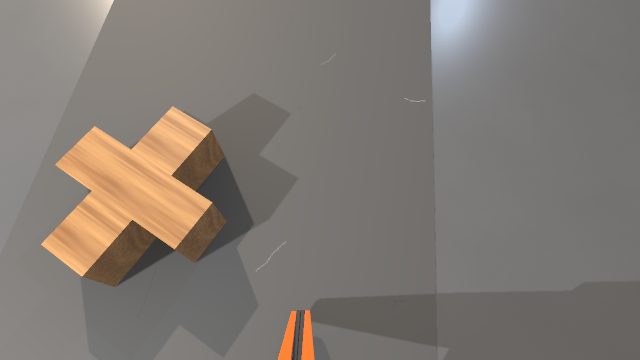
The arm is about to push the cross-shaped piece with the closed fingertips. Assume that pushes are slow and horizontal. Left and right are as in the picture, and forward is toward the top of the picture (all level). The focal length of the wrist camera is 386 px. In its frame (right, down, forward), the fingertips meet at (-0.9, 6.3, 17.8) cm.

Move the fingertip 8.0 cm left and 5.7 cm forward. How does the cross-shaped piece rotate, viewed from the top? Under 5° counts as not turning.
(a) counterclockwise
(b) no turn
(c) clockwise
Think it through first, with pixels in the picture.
The push goes from (301, 316) to (150, 202).
In the picture, it goes mostly left.
The center of mass is at (144, 194). Projected to the push's height, it's at (151, 200).
The push's line passes through the center of mass.
Pushing left, through the center of mass, slides it with almost no turn.
Answer: b
